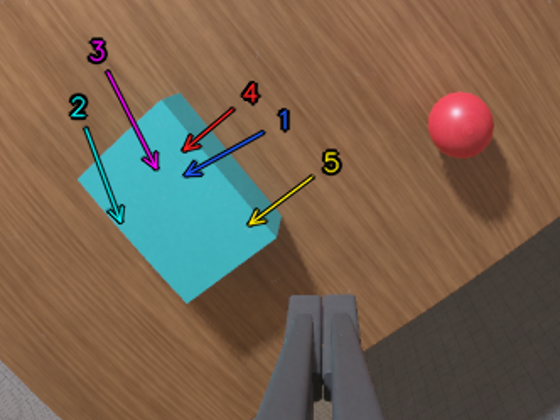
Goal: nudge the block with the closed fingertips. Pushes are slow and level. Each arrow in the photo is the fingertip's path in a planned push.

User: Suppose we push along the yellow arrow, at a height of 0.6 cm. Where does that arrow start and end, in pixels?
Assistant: From (312, 177) to (250, 223)

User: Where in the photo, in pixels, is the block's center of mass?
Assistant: (181, 198)

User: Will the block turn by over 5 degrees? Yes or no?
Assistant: Yes
